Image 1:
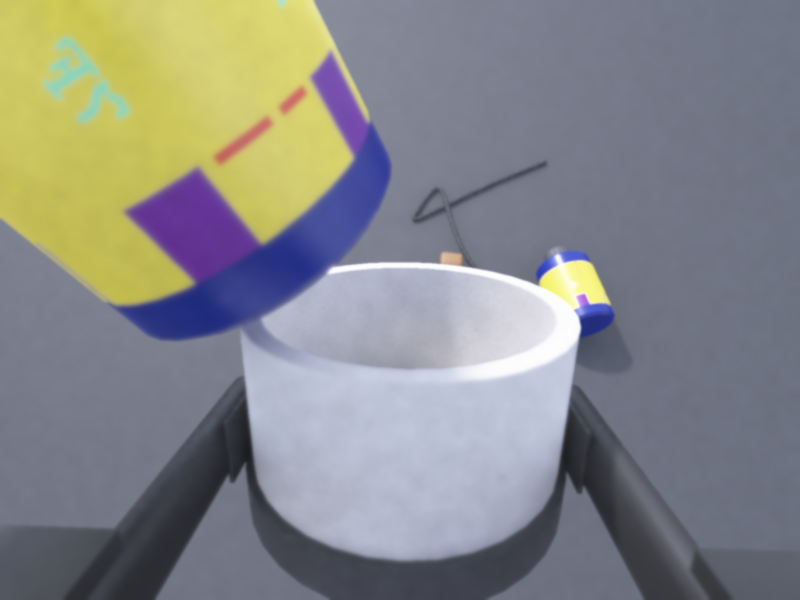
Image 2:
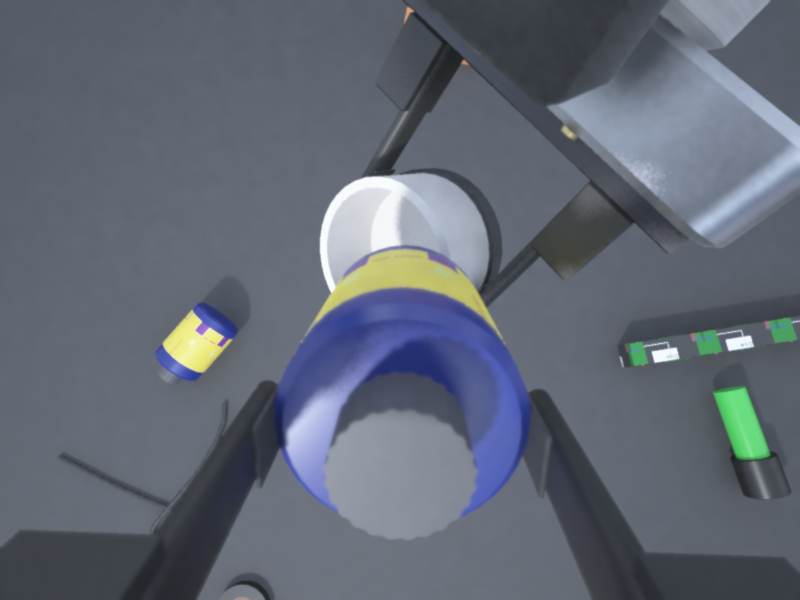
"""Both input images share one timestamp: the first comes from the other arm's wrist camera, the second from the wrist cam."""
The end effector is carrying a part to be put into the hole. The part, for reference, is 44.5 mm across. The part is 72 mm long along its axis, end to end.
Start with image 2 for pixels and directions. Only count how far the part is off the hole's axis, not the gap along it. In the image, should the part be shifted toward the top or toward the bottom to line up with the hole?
Toward the top
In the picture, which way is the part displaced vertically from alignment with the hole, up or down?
Down
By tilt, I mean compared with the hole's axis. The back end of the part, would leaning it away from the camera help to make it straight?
Yes
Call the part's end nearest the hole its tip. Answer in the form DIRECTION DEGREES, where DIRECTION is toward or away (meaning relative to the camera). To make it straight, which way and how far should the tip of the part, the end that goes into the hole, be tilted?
toward 32
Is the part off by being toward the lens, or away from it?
Toward the lens, 11.0 mm.
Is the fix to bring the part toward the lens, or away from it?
Away from the lens, 11.0 mm.
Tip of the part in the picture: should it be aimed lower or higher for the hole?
lower
